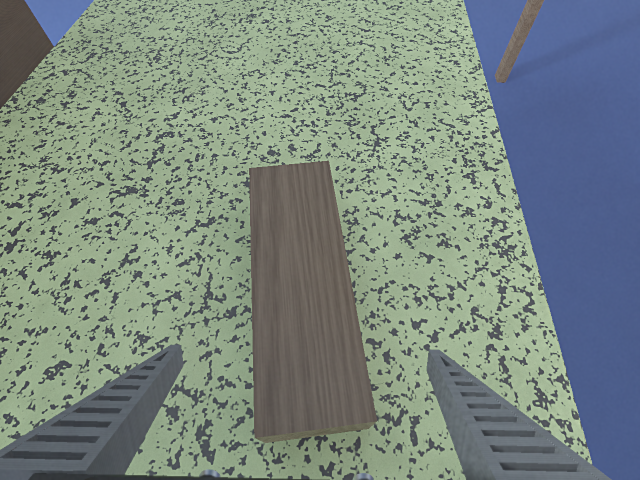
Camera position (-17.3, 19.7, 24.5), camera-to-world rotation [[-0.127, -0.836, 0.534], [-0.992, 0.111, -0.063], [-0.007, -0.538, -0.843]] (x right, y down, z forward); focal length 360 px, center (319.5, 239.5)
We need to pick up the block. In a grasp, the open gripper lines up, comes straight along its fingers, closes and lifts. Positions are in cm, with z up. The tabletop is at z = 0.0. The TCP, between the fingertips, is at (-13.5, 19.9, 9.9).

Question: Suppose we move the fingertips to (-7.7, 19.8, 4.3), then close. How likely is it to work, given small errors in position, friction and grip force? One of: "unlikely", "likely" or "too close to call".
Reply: too close to call
